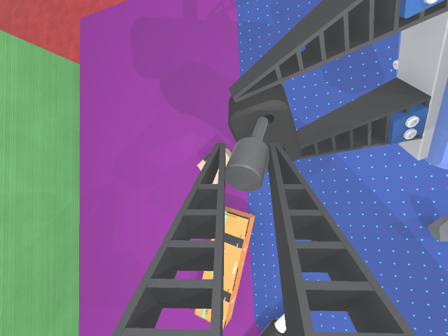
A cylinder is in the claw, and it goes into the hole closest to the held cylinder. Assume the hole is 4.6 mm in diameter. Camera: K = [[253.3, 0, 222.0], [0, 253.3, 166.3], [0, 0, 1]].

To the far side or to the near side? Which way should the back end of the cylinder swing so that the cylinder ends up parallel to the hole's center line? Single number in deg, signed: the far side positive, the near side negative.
5
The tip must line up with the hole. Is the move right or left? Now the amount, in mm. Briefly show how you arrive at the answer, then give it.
Tip at [263, 121], hole at [268, 119]
Gap along the axis ≈ 0.7 mm
Pushed straight in, it lands at [262, 119]
Its miss has a component of 5.5 px left
Scale that way ≈ 2.57 px/mm
Offset = 5.5 / 2.57 = 2.1 mm
So: Right, 2.1 mm
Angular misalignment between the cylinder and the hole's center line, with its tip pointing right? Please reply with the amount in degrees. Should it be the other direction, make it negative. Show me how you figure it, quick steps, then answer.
Tip at [263, 121]
30 mm back along its center line: [243, 174]
If it were straight, that would be at [271, 179]
The difference has a component of 26.0 px left
At about 3.18 px/mm, that's 26.0 / 3.18 = 8.2 mm
Its back end leans asin(8.2 / 30) = 16° that way, so its tip points right
So: 16
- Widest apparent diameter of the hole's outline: 12 px
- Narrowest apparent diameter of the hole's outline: 9 px
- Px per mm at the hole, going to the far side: 2.0
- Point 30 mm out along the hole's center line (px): [277, 177]
